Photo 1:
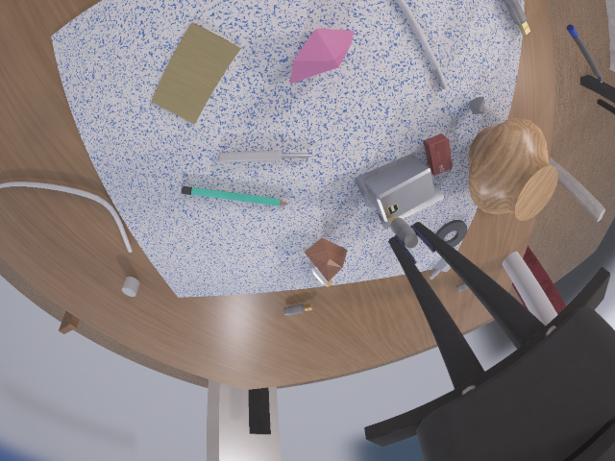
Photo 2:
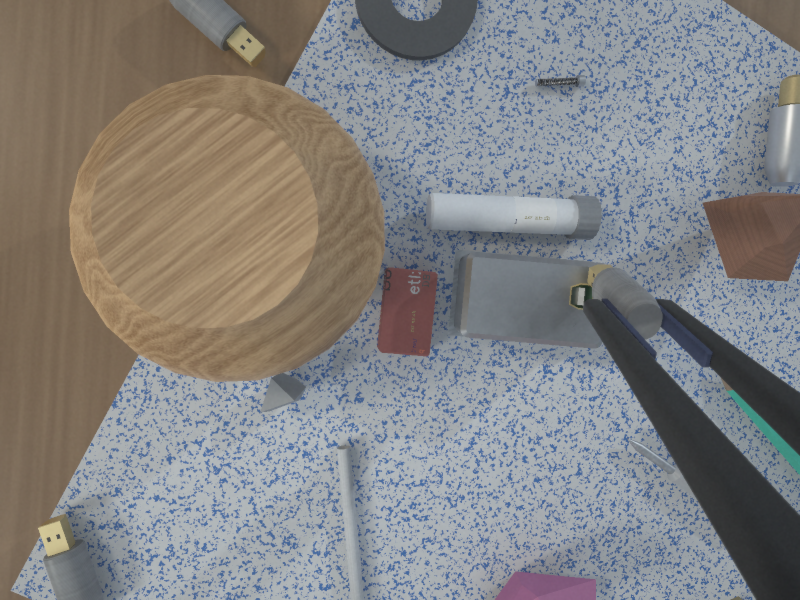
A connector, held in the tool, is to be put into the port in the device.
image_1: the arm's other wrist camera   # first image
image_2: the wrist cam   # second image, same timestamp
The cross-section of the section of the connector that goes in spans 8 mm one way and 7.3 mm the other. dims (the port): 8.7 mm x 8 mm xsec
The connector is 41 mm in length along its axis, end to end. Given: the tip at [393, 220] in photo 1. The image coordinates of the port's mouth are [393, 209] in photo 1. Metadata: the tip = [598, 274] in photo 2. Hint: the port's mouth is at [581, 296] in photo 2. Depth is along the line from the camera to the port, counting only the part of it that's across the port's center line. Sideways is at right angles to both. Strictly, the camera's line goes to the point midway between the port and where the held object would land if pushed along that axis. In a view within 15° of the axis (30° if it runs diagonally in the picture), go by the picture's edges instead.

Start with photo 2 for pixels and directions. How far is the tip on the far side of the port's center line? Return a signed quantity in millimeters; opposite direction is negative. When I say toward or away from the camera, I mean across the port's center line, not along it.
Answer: +4.5

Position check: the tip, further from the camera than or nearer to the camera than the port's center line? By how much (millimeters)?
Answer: further, 4.5 mm

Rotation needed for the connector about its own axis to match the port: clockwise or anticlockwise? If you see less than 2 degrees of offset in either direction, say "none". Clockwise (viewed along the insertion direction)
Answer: clockwise

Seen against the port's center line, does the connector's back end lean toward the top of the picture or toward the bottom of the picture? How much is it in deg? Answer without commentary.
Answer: down, 20.8 degrees

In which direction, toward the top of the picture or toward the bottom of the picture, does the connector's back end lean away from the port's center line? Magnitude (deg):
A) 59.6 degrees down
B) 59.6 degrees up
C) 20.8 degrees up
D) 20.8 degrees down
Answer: D
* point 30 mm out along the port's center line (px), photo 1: [410, 232]
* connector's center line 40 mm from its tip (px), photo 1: [410, 240]
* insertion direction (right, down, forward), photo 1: [-0.20, -0.63, 0.75]
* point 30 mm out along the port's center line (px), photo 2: [613, 298]
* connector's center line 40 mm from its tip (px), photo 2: [643, 320]
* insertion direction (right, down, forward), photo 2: [0.00, -0.03, 1.00]
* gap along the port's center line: 3.6 mm
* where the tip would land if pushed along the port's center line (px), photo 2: [594, 274]
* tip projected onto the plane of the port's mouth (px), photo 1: [391, 217]
